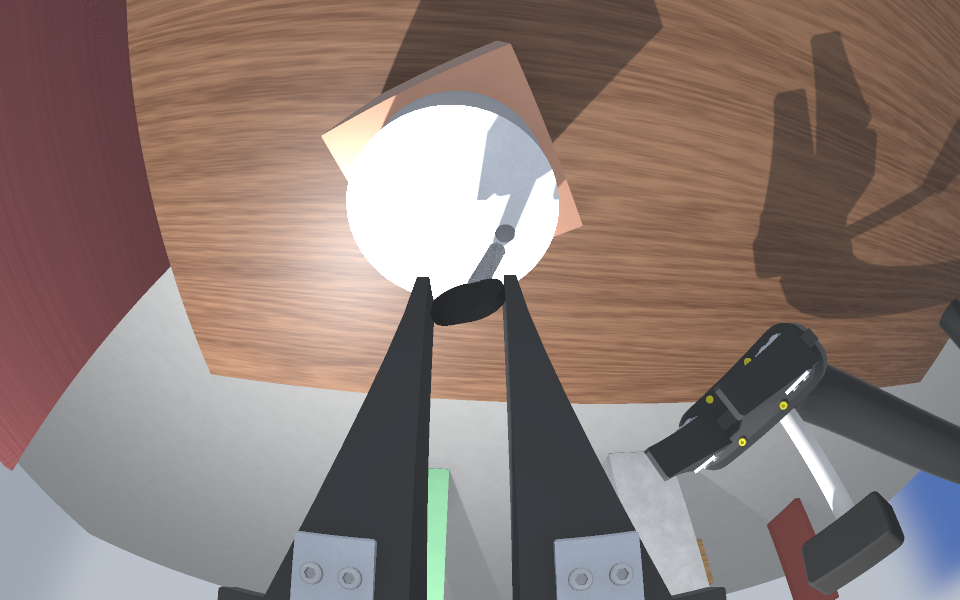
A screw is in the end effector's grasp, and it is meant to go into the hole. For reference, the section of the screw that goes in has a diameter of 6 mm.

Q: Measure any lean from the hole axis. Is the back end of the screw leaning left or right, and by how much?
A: Left, 17°
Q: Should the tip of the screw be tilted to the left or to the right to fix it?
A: The tip should be tilted to the left.
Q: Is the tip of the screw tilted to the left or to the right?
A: The tip is tilted to the right.
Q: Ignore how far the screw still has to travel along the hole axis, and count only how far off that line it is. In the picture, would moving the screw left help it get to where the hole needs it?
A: No
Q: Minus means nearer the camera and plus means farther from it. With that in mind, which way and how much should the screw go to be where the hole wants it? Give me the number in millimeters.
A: -4.5 mm
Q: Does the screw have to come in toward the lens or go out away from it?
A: in
